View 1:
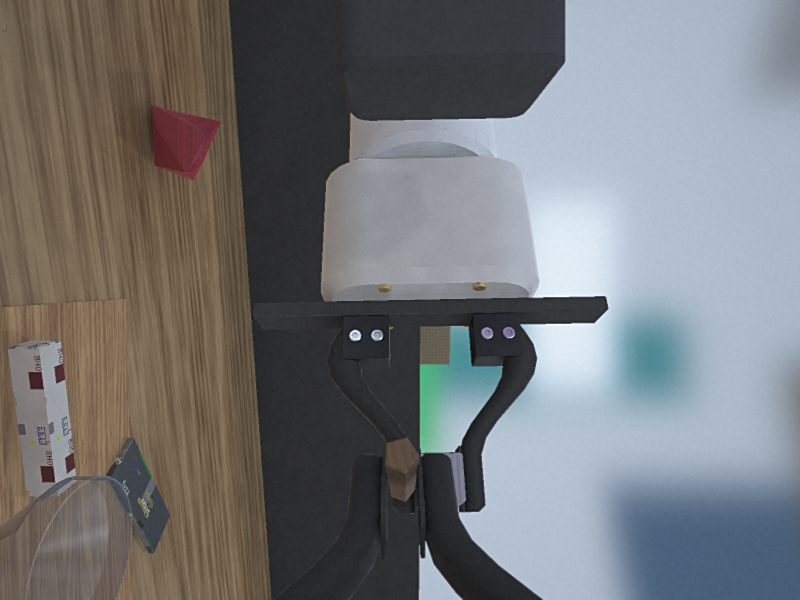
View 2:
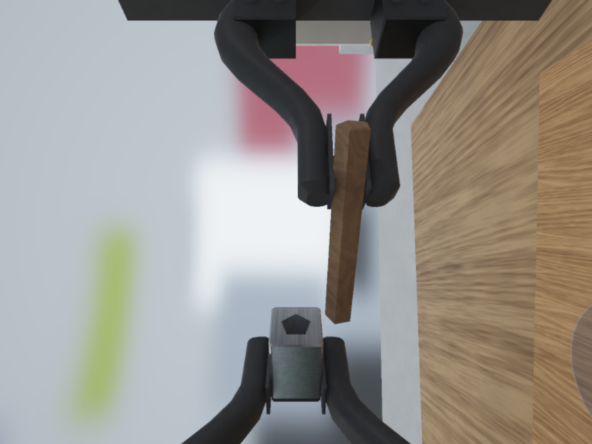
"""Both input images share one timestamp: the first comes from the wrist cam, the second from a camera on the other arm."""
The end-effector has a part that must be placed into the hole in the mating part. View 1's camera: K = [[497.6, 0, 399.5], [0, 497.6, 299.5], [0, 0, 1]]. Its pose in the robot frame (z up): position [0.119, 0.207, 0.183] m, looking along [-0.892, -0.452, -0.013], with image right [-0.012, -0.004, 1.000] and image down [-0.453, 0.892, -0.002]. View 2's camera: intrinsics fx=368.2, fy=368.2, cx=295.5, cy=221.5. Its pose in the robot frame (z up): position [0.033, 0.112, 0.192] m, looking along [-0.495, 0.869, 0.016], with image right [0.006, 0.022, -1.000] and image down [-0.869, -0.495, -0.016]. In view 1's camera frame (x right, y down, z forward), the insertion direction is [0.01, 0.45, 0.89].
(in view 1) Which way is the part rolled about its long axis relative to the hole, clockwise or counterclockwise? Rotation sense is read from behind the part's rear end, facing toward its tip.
Counterclockwise
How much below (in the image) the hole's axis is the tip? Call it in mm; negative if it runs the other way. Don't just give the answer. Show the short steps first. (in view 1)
Tip at (402, 488), hole at (441, 476)
Gap along the axis ≈ 0.2 mm
Pushed straight in, it lands at (402, 489)
Its miss has a component of 12.0 px down in the image
Scale that way ≈ 3.44 px/mm
Offset = 12.0 / 3.44 = 3.5 mm
Answer: 3.5
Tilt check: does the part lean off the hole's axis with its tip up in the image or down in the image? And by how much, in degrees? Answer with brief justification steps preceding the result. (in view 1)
Tip at (402, 488)
50 mm back along its center line: (400, 459)
If it were straight, that would be at (401, 462)
The difference has a component of 3.6 px up in the image
At about 4.8 px/mm, that's 3.6 / 4.8 = 0.8 mm
Its rear end leans asin(0.8 / 50) = 1° that way, so its tip points down in the image
Answer: 1 deg down
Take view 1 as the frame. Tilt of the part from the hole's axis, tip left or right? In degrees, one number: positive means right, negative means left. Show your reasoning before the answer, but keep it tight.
Tip at (402, 488)
50 mm back along its center line: (400, 459)
If it were straight, that would be at (401, 462)
The difference has a component of 0.6 px left
At about 4.62 px/mm, that's 0.6 / 4.62 = 0.1 mm
Its rear end leans asin(0.1 / 50) = 0° that way
Answer: 0
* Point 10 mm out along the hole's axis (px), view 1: (443, 472)
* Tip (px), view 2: (338, 315)
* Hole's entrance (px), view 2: (295, 324)
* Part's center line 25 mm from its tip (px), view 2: (344, 243)
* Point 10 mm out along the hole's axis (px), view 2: (295, 297)
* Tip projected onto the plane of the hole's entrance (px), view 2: (338, 316)
